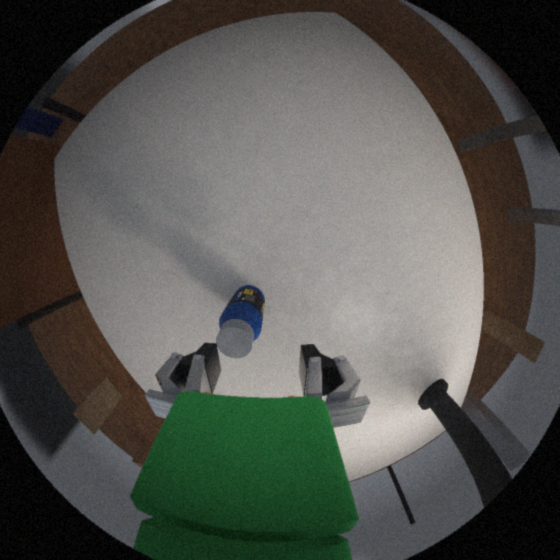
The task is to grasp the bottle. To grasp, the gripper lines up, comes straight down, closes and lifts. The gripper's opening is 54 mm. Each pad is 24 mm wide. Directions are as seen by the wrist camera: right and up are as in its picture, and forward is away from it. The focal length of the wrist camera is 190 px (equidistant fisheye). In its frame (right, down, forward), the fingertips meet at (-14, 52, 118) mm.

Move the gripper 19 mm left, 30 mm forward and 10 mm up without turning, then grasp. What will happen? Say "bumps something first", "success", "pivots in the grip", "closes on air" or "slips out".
success

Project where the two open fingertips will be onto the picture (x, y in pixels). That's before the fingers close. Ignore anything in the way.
(207, 330) and (272, 332)

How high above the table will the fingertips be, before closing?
84 mm

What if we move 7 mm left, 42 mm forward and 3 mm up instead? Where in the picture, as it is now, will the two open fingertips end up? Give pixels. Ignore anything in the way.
(225, 336) and (286, 337)

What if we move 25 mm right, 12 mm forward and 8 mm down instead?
(258, 362) and (330, 360)

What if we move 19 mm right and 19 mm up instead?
(246, 332) and (329, 330)

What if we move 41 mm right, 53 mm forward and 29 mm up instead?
(279, 306) and (337, 305)

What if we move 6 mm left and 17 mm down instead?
(214, 377) and (290, 380)

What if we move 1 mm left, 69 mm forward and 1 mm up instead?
(238, 330) and (291, 331)
